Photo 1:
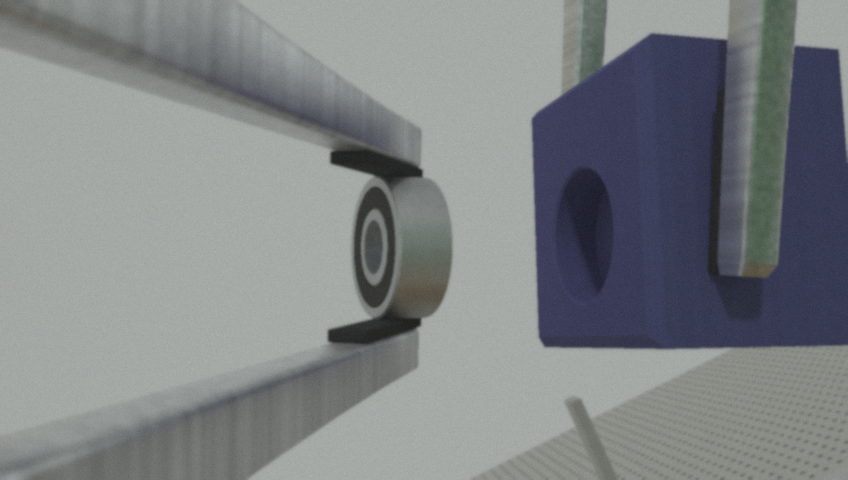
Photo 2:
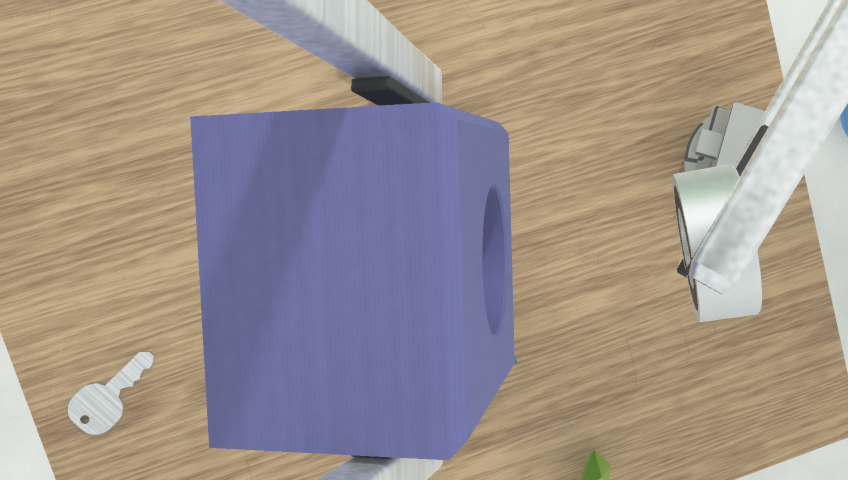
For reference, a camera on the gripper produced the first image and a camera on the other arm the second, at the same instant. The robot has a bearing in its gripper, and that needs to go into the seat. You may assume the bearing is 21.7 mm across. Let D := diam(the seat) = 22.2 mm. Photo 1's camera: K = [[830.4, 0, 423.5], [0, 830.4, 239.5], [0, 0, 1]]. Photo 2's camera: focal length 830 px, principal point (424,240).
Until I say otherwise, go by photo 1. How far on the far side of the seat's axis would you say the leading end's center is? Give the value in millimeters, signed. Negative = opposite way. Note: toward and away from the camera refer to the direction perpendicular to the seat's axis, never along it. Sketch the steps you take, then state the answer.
Photo 1: leading end at (422,247), seat at (580,235)
Photo 2: leading end at (685,248), seat at (496,260)
Let g be the gap along the axis, d the offset away from photo 1's camera, and s the offset downward in photo 1
s ≈ 2.3 mm
In photo 1 it looks 24.0 mm out along the axis: 0.9 g + 0.43 d = 24.0
In photo 2 it looks -1.6 mm across the axis (down is positive): 1.0 d + 0.01 s = -1.6
Solving: g = 27.4 mm, d = -1.6 mm
=> -1.6
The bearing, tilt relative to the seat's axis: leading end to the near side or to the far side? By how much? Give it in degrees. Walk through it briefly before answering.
Leading end at (422,247)
10 mm back along its center line: (361,247)
If it were straight, that would be at (359,246)
The difference has a component of 1.8 px to the near side
At about 1.19 px/mm, that's 1.8 / 1.19 = 1.5 mm
Its tail end leans asin(1.5 / 10) = 9° that way, so its leading end points to the far side
=> 9° to the far side
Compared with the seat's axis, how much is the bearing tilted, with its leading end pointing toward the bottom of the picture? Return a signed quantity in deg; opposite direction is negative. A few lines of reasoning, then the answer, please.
Leading end at (422,247)
10 mm back along its center line: (361,247)
If it were straight, that would be at (359,246)
The difference has a component of 0.1 px toward the bottom of the picture
At about 6.61 px/mm, that's 0.1 / 6.61 = 0.0 mm
Its tail end leans asin(0.0 / 10) = 0° that way
=> 0
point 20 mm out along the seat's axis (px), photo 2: (633,259)
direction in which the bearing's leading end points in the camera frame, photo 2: [-0.96, 0.17, 0.24]
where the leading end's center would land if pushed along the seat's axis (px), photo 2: (498,250)
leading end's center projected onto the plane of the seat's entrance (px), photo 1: (584,249)
